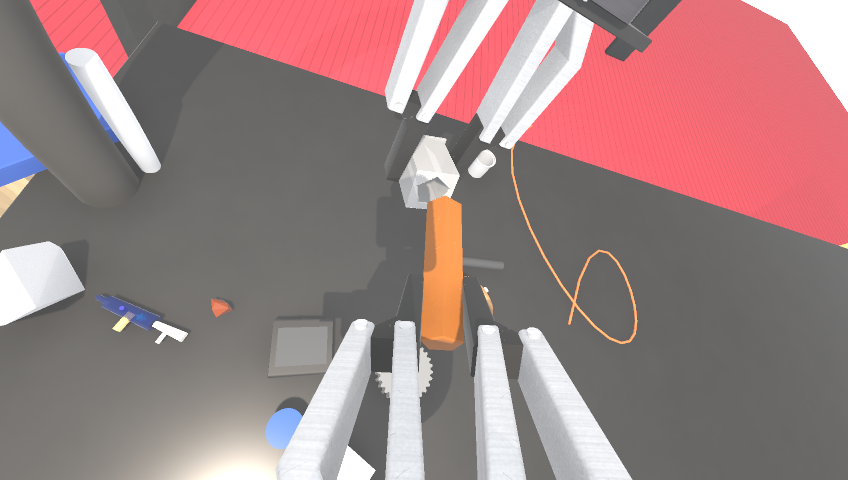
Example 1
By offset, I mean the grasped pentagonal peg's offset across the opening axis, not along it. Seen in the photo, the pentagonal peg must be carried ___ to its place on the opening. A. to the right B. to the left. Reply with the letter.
B

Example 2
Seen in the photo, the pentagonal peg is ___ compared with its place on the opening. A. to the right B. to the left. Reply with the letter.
A

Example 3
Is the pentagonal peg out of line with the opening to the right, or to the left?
right

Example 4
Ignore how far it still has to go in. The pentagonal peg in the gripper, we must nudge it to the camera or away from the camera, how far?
To the camera, 3.5 mm.

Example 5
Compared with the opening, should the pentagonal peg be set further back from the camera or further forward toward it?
Further forward

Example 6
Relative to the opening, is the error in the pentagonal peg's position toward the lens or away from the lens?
Away from the lens

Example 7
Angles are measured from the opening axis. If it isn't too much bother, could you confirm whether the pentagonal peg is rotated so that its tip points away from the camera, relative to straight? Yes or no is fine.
No

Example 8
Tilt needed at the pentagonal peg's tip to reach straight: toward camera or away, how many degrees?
Away, 5.3°

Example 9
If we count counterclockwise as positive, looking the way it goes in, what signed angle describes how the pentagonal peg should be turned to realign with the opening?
-16.2°

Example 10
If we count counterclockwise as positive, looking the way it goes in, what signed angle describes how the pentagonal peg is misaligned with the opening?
16.2°

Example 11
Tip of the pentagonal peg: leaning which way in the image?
Right

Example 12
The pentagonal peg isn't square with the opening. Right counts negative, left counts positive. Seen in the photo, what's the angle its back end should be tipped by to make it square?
-16.7°
